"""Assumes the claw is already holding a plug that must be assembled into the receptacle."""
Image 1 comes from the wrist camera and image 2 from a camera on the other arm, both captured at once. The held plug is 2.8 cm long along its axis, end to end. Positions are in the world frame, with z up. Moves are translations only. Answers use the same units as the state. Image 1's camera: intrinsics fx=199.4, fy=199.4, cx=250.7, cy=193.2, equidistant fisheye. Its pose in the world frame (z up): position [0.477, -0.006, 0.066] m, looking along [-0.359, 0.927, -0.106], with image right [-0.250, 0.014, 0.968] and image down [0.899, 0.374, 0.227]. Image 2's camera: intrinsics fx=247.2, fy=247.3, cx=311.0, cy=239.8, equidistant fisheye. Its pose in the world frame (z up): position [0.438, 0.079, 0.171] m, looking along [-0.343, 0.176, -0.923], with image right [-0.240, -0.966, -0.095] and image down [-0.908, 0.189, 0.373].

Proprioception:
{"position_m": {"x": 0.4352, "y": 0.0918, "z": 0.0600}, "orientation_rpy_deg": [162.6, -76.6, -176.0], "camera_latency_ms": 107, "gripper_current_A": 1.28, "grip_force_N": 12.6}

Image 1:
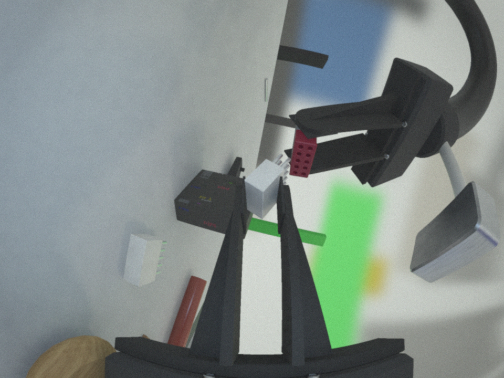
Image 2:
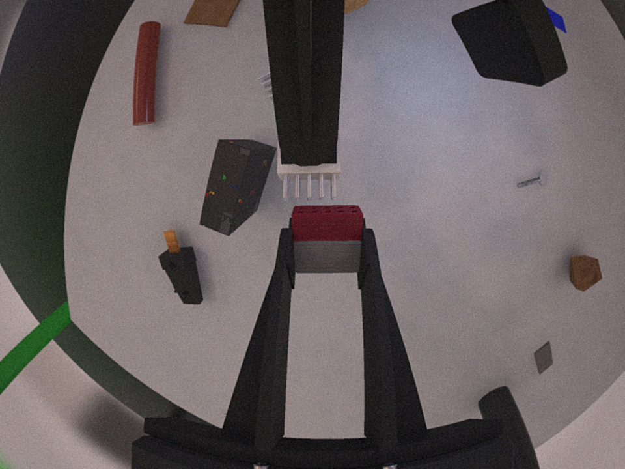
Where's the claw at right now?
{"x": 0.4352, "y": 0.0918, "z": 0.0600}

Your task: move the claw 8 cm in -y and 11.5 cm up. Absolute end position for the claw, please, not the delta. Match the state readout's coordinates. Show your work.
Now at {"x": 0.4352, "y": 0.0918, "z": 0.0600}
Move by {"x": 0.0000, "y": -0.0800, "z": 0.1150}
x: 0.4352 + 0.0000 = 0.4352
y: 0.0918 - 0.0800 = 0.0118
z: 0.0600 + 0.1150 = 0.1750
Answer: {"x": 0.4352, "y": 0.0118, "z": 0.1750}
